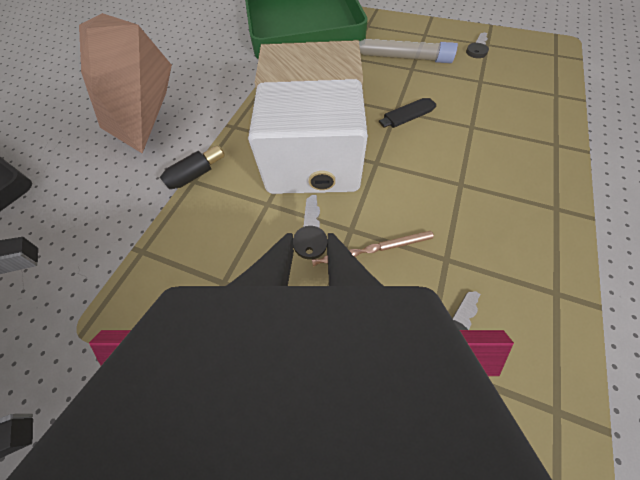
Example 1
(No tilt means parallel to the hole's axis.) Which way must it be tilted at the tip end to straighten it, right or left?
left

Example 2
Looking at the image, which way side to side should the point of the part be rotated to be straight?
Left

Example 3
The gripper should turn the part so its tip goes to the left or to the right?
So the tip goes to the left.

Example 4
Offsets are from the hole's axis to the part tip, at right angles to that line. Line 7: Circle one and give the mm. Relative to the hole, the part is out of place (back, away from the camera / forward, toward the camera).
Forward, toward the camera, 5.0 mm

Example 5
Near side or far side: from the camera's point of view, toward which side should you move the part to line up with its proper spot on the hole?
Far side

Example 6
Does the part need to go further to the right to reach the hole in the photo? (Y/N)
Y

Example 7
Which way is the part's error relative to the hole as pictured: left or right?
Left

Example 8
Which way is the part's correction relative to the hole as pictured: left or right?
Right
